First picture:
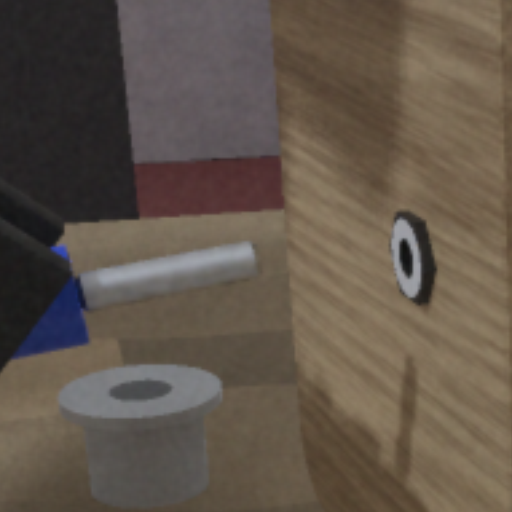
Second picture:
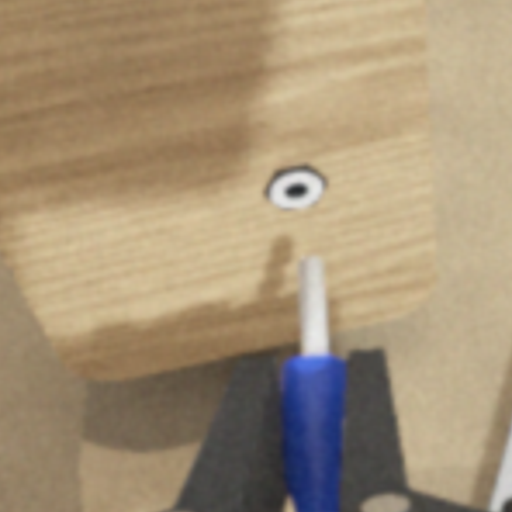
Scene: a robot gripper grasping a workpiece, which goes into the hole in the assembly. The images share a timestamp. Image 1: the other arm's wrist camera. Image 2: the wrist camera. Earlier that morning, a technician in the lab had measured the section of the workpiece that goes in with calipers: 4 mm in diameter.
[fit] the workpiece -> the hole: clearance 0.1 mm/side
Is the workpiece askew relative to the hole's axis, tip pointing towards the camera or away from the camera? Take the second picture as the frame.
towards
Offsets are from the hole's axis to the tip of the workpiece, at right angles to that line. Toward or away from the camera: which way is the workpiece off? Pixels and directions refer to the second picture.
Toward the camera
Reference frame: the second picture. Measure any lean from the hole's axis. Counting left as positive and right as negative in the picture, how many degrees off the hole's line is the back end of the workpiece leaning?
10°
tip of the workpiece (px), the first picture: (259, 258)
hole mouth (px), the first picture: (406, 258)
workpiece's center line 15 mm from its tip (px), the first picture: (108, 288)
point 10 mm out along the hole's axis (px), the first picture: (315, 270)
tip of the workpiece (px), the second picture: (310, 260)
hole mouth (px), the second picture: (296, 190)
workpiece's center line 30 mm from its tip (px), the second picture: (318, 447)
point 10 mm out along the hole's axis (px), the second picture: (308, 238)
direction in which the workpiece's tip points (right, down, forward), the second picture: [-0.08, -0.88, 0.46]
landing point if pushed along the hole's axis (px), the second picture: (292, 184)
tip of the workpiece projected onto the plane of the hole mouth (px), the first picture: (404, 240)
